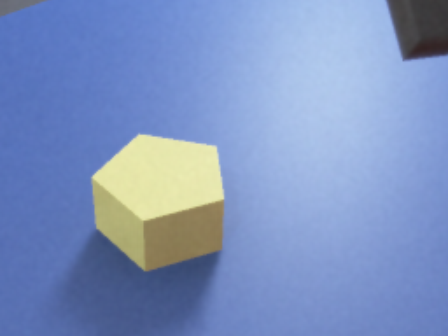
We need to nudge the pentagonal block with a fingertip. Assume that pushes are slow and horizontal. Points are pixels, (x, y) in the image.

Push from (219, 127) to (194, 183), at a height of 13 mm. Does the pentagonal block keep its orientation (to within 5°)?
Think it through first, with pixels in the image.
In the image, it goes mostly down.
The center of mass is at (163, 199).
The push's line passes right of the center of mass.
Pushing down, right of the center of mass, turns it clockwise.
Answer: No
